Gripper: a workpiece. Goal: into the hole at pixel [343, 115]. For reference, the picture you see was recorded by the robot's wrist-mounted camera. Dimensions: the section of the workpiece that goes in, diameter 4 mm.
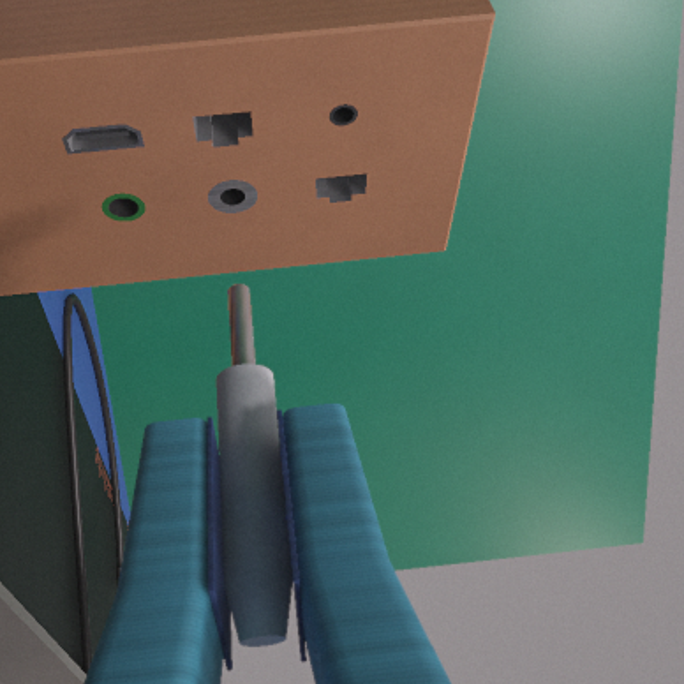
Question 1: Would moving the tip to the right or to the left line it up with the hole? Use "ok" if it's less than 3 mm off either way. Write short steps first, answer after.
Tip at [238, 288], hole at [343, 115]
Gap along the axis ≈ 38.0 mm
Pushed straight in, it lands at [228, 142]
Its miss has a component of 117.9 px to the left
Scale that way ≈ 4.65 px/mm
Offset = 117.9 / 4.65 = 25.4 mm
So: Right
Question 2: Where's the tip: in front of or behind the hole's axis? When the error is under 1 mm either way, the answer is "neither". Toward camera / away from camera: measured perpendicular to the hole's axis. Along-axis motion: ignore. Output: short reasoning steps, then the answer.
Tip at [238, 288], hole at [343, 115]
Gap along the axis ≈ 38.0 mm
Pushed straight in, it lands at [228, 142]
Its miss has a component of 10.3 px away from the viewer
Scale that way ≈ 3.35 px/mm
Offset = 10.3 / 3.35 = 3.1 mm
So: Behind
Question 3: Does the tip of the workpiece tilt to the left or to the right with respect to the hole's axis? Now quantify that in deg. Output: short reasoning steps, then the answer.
Tip at [238, 288]
50 mm back along its center line: [259, 591]
If it were straight, that would be at [259, 591]
The difference has a component of 0.0 px to the left
At about 7.27 px/mm, that's 0.0 / 7.27 = 0.0 mm
Its tail end leans asin(0.0 / 50) = 0° that way
So: 0°
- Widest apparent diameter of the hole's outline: 21 px
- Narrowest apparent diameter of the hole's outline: 15 px
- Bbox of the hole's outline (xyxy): [333, 107, 353, 122]
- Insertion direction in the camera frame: [-0.09, -0.74, 0.67]
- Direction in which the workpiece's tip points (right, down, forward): [-0.09, -0.74, 0.67]
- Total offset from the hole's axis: 25.6 mm
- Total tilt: 0°
